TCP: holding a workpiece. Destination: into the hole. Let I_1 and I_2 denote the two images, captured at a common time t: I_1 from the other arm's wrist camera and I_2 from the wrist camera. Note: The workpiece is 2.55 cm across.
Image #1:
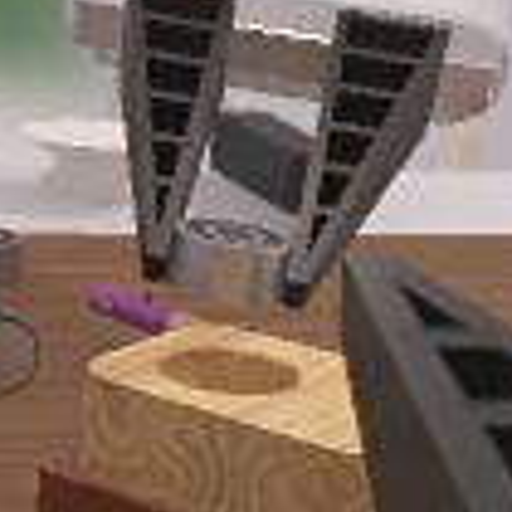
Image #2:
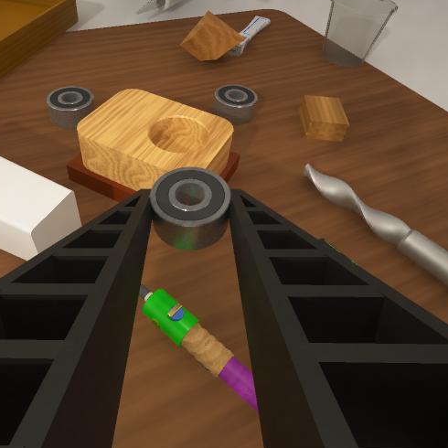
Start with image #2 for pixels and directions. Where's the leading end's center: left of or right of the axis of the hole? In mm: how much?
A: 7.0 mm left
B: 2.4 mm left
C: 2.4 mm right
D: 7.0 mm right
D
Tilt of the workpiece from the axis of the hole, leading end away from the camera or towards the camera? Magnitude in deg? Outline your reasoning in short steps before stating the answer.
Leading end at (190, 218)
10 mm back along its center line: (190, 198)
If it were straight, that would be at (192, 198)
The difference has a component of 0.6 px towards the camera
At about 2.28 px/mm, that's 0.6 / 2.28 = 0.3 mm
Its top leans asin(0.3 / 10) = 2° that way, so its leading end points away from the camera
So: Away, 2°
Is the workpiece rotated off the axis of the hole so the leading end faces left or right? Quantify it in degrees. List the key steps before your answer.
Leading end at (190, 218)
10 mm back along its center line: (190, 198)
If it were straight, that would be at (192, 198)
The difference has a component of 2.5 px left
At about 3.15 px/mm, that's 2.5 / 3.15 = 0.8 mm
Its top leans asin(0.8 / 10) = 5° that way, so its leading end points right
So: Right, 5°
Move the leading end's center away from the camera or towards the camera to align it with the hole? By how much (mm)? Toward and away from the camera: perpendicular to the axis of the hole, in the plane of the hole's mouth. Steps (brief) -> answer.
Image #2: leading end at (190, 218), hole at (178, 133)
Image #1: leading end at (223, 288), hole at (228, 369)
Let g be the gap along the axis, d the offset away from image #2's camera, and s the offset to the right in image #2
s ≈ 7.0 mm
In image #2 it looks -28.2 mm out along the axis: 0.81 g + 0.59 d - 0.02 s = -28.2
In image #1 it looks 17.0 mm out along the axis: 0.95 g - 0.31 d + 0.03 s = 17.0
Solving: g = 1.5 mm, d = -49.6 mm
So: Away, 49.6 mm
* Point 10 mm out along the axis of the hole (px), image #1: (233, 316)
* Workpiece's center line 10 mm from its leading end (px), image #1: (232, 243)
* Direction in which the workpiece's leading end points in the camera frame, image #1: [-0.16, 0.96, 0.25]
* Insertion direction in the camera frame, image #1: [-0.07, 0.96, 0.26]
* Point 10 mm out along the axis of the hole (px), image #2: (180, 113)
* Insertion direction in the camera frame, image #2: [-0.06, 0.69, 0.72]
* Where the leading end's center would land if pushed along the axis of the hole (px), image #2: (190, 221)
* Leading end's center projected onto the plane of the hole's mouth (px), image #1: (223, 295)
